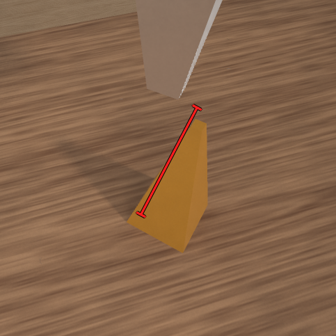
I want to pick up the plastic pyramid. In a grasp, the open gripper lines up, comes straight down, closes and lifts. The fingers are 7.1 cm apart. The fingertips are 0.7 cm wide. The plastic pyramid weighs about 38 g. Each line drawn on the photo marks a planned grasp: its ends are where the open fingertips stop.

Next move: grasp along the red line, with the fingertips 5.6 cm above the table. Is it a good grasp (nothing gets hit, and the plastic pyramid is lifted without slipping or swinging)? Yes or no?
Yes
